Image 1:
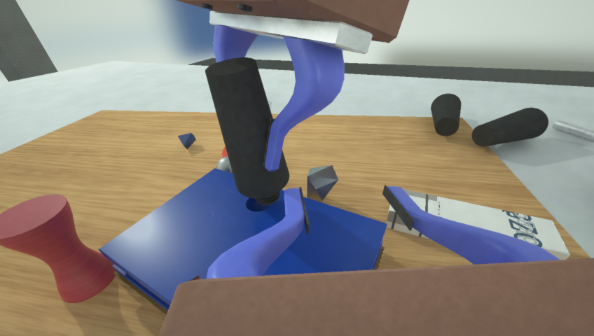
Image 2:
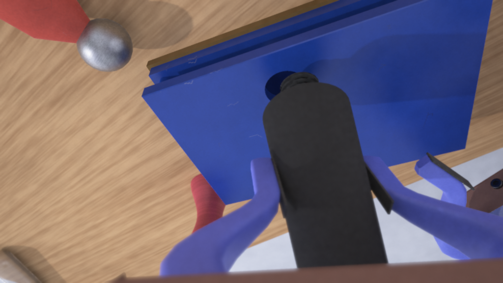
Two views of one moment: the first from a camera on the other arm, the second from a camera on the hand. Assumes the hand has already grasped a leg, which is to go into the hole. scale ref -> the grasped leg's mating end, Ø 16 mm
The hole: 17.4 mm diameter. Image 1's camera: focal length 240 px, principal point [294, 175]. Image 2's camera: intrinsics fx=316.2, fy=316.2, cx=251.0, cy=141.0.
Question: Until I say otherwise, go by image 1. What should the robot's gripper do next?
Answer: Swing the leg's back end 5 deg to the right and 5 deg further from the camera, pivoting on its leading end. Shift the leg 6.2 mm to the left and 1.8 mm further from the camera. Then slide it straight in.
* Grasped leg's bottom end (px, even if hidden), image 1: [267, 196]
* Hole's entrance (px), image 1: [259, 202]
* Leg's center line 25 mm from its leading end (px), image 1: [259, 166]
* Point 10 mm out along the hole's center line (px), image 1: [256, 190]
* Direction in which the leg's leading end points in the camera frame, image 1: [0.12, 0.74, 0.66]
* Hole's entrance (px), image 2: [285, 88]
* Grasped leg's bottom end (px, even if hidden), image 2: [299, 86]
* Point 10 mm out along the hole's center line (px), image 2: [288, 103]
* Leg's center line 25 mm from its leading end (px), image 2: [310, 135]
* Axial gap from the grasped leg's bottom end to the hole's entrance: 5.0 mm
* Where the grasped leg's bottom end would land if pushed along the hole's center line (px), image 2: [297, 79]
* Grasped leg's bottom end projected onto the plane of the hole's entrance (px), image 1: [268, 202]

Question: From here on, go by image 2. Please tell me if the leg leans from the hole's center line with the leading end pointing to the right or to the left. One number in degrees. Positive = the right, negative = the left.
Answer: 0
